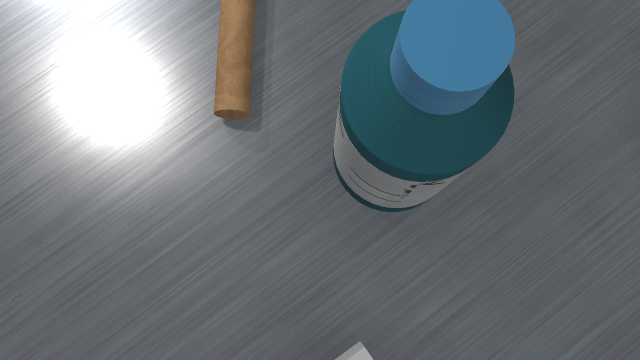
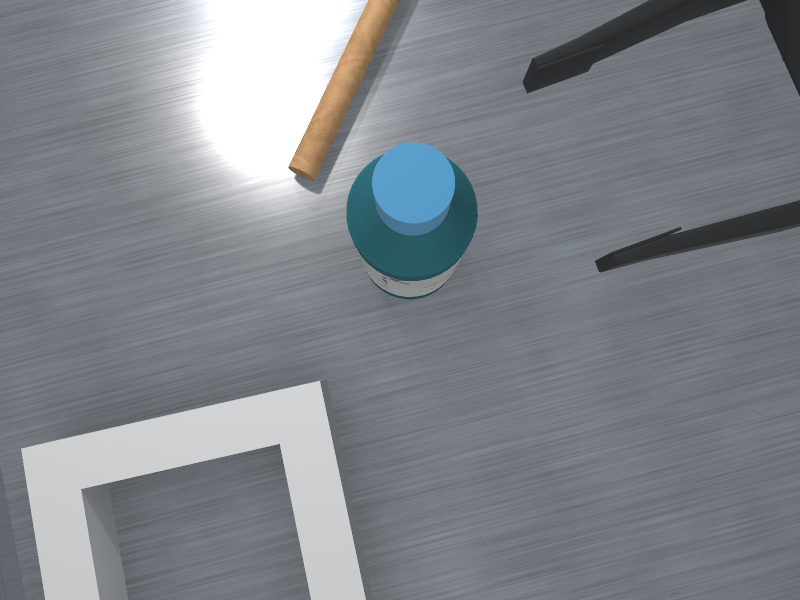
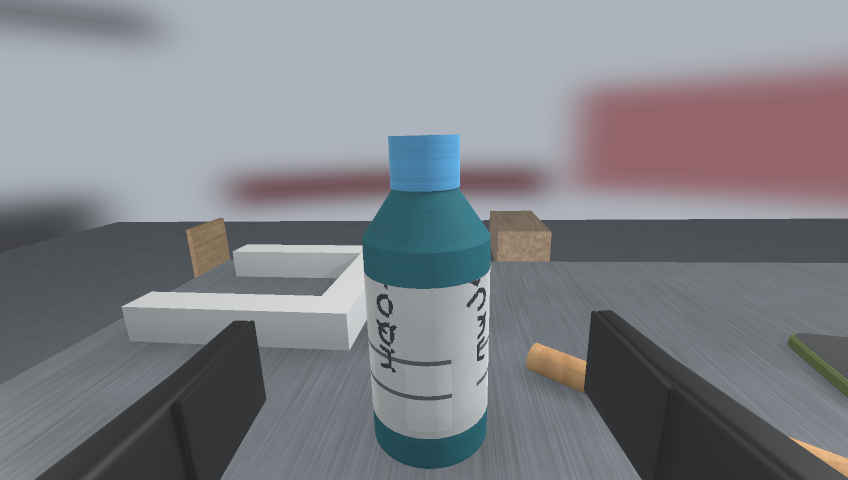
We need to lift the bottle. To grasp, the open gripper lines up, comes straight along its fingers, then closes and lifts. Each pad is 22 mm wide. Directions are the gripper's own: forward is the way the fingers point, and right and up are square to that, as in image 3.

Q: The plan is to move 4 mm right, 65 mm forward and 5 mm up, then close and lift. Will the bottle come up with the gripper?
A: Yes.

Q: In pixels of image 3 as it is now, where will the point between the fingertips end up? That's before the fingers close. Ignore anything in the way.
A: (432, 258)

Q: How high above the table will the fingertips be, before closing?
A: 85 mm

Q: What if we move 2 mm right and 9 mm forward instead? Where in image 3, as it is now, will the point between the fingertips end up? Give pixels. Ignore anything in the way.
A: (429, 338)

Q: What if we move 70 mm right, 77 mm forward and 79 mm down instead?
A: (566, 407)
